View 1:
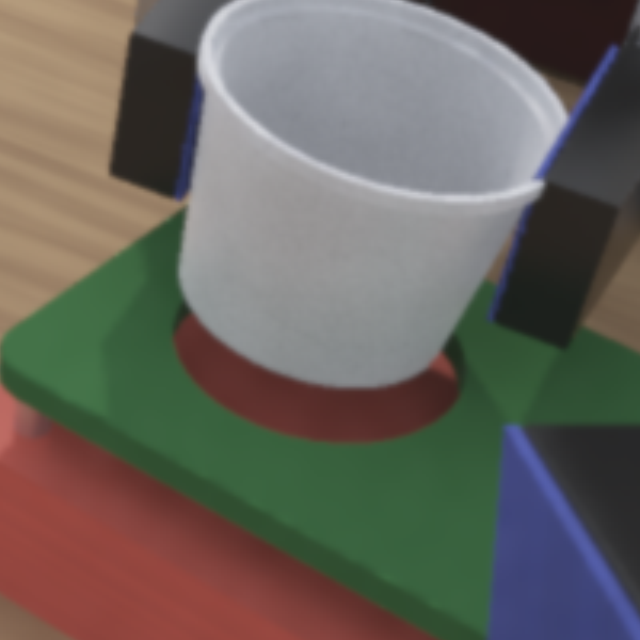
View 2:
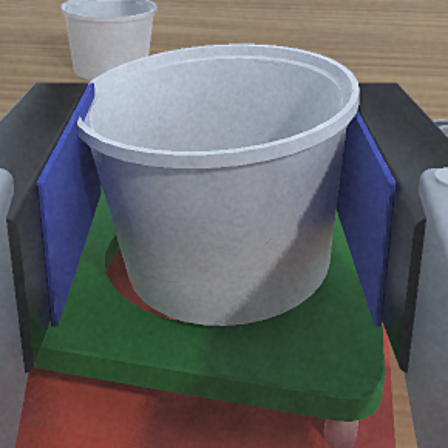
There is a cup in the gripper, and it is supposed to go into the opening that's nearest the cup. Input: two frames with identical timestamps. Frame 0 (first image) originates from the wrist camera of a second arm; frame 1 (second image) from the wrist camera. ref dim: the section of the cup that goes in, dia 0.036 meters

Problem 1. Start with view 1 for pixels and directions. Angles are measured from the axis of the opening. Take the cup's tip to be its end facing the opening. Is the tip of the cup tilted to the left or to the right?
The tip is tilted to the left.
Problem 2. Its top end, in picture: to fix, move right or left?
left
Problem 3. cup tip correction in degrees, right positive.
7
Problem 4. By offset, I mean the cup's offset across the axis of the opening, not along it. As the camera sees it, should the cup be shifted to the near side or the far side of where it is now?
the near side
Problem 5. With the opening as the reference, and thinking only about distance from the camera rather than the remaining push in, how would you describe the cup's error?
Further from the camera than the target
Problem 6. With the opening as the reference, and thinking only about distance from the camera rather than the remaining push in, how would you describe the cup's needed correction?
Closer to the camera
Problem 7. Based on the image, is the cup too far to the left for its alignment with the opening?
Yes
